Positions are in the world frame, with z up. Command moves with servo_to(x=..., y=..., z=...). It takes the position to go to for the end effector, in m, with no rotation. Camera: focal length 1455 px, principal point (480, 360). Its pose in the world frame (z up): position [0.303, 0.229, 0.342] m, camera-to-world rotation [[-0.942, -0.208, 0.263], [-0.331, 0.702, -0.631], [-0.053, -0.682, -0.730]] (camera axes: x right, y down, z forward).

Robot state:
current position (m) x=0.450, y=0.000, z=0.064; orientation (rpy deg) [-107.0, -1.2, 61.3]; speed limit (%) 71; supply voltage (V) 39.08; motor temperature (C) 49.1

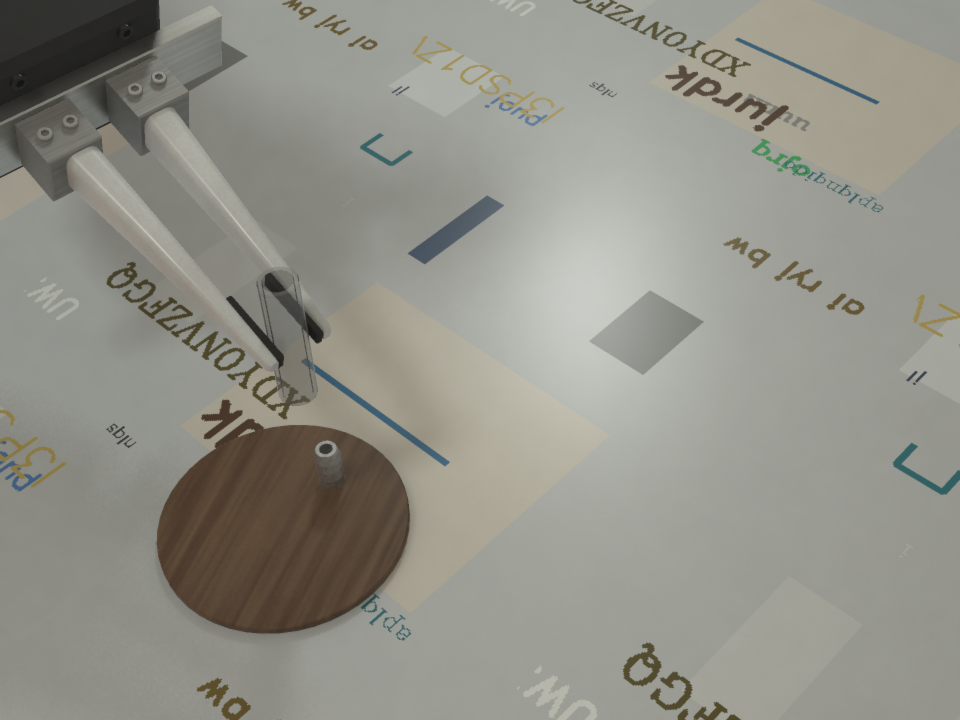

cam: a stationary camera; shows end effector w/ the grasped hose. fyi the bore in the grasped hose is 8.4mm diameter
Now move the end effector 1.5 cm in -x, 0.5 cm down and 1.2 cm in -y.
servo_to(x=0.435, y=-0.012, z=0.059)

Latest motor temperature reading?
49.1 C

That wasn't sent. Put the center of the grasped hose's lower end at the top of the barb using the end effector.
servo_to(x=0.446, y=-0.002, z=0.038)
